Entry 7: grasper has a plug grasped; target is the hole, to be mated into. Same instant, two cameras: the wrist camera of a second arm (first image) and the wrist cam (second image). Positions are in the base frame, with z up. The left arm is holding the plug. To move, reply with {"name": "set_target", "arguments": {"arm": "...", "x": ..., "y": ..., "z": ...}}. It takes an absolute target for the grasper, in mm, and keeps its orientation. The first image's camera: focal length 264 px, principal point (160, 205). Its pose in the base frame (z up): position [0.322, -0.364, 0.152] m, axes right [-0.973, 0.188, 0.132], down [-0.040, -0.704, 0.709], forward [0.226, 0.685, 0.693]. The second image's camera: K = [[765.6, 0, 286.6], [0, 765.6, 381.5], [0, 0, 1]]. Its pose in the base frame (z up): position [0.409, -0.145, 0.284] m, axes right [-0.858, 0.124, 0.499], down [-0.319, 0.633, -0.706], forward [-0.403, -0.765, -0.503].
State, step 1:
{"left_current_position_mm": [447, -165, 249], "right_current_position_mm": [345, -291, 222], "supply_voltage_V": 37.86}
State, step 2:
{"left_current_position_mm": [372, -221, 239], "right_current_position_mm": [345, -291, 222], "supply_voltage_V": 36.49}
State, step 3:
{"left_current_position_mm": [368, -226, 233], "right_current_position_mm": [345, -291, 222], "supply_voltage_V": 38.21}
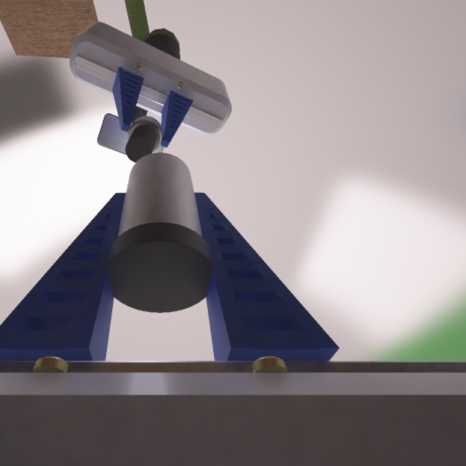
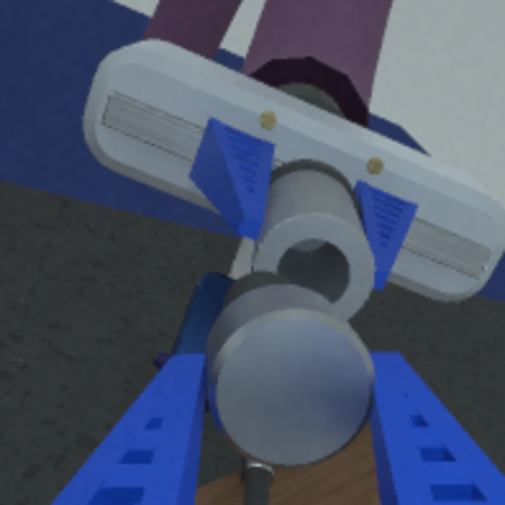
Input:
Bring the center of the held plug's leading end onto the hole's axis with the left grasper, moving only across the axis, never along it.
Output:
{"name": "set_target", "arguments": {"arm": "left", "x": 358, "y": -224, "z": 235}}
